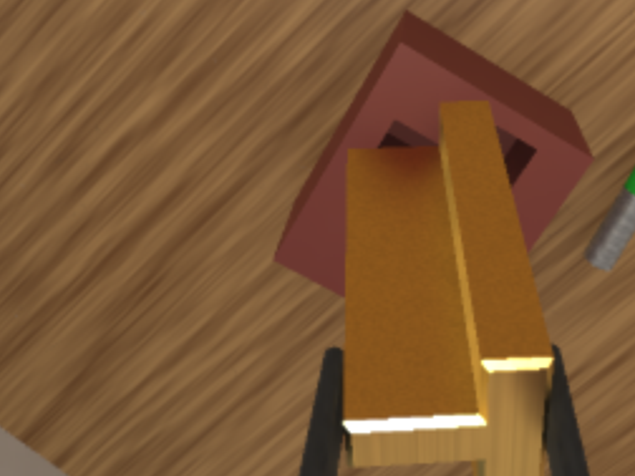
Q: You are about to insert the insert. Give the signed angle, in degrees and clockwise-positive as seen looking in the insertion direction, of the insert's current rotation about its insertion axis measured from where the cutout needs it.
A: -32°

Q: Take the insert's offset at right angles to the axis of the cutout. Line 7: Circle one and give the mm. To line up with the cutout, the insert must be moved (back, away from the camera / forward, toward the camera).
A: Back, away from the camera, 3.9 mm

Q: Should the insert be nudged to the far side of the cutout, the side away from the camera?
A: Yes

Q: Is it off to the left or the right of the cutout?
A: left

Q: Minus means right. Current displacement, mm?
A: 6.5 mm

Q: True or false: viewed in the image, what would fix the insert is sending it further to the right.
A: True

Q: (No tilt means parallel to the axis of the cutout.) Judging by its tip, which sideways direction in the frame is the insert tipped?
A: Left

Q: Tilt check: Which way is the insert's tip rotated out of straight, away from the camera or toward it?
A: The tip is rotated 11° toward the camera.
